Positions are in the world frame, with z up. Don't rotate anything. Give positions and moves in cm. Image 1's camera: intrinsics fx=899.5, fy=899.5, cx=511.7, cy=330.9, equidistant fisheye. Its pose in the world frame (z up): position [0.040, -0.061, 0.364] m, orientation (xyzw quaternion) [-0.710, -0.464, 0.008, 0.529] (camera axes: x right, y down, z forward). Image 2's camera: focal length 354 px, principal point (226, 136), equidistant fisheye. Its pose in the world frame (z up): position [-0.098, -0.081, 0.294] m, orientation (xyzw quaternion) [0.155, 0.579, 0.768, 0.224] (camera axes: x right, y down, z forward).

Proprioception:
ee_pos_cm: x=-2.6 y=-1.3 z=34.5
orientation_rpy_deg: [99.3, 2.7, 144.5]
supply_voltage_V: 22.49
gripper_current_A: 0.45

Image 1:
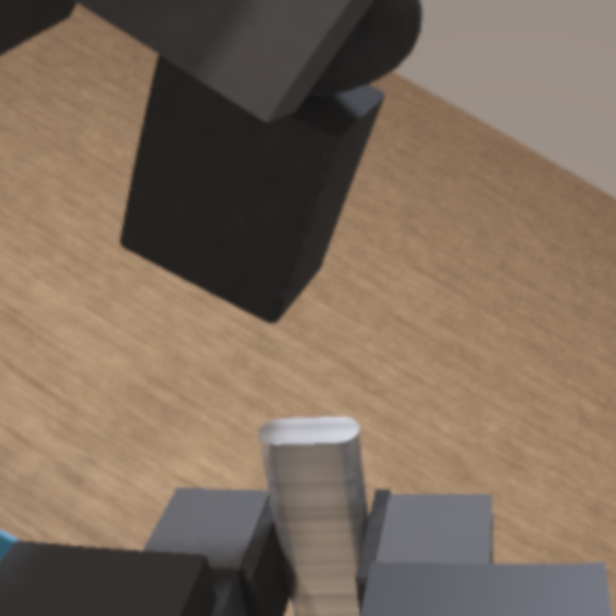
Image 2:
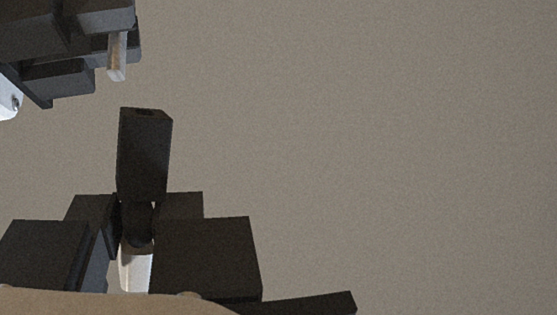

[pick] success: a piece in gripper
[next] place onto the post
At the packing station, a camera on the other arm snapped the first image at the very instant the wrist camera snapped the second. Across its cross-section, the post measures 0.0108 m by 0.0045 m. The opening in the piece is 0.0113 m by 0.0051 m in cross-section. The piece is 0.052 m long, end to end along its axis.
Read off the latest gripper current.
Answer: 0.45 A
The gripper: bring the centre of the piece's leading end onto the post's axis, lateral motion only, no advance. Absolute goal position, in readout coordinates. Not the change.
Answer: x=-1.2 y=-1.3 z=35.0
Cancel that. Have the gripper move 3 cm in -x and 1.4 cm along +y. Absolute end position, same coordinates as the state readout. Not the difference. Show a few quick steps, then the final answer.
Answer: Now at x=-2.6 y=-1.3 z=34.5
Move by x=-3.0 y=1.4 z=0.0
x: -2.6 - 3.0 = -5.6
y: -1.3 + 1.4 = 0.1
z: 34.5 + 0.0 = 34.5
=> x=-5.6 y=0.1 z=34.5
